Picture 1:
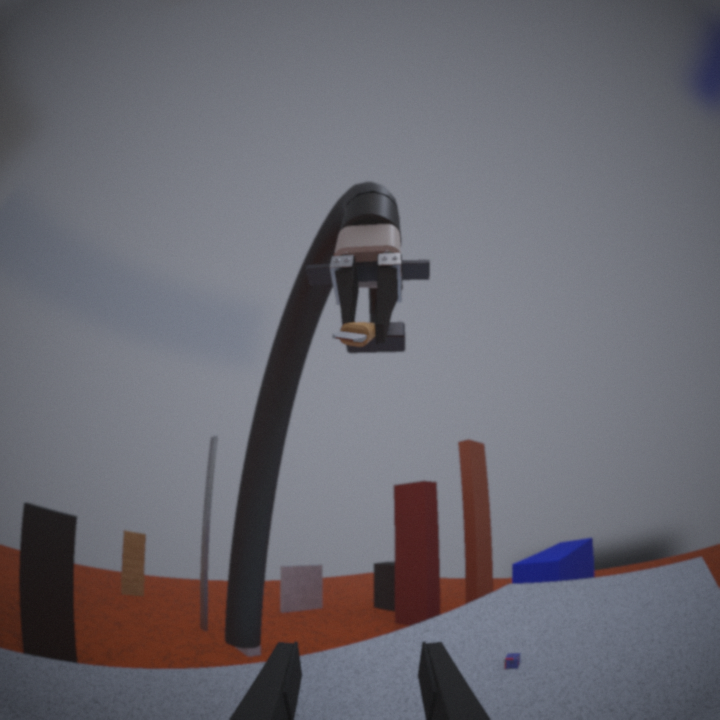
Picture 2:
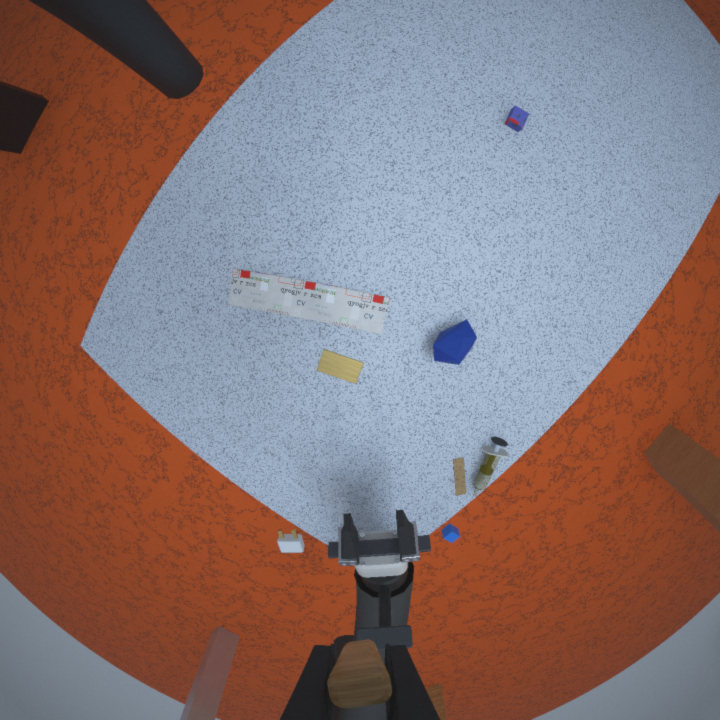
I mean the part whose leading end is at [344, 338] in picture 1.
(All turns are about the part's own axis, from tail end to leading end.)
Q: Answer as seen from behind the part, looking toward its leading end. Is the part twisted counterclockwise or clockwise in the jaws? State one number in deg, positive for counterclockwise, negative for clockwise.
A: +10
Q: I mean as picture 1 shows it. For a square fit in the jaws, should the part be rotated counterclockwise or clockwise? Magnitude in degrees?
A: counterclockwise, 10°
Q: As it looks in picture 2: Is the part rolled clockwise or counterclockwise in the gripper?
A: counterclockwise
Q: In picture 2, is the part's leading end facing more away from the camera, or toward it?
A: away
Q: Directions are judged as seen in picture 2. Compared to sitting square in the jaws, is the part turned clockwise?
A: no
